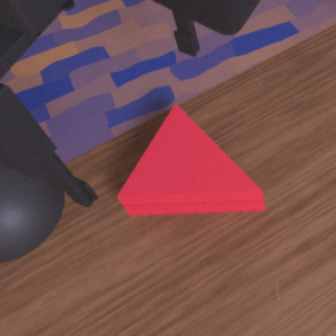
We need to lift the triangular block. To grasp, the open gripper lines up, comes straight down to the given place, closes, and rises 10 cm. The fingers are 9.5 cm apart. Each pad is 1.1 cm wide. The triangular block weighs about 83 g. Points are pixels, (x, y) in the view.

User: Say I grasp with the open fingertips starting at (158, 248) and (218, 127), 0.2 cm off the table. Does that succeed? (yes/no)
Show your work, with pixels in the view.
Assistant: Way in: clear.
The fingers overlap it by 2.8 cm from their tips.
Width at the pads: 5.3 cm
Once gripped, the pads press on it about 25° from head-on.
Weight: about 83 g
Center of mass: (189, 172), 0.1 cm horizontally from the middle of where it's gripped
The pads can hold that.
Answer: yes
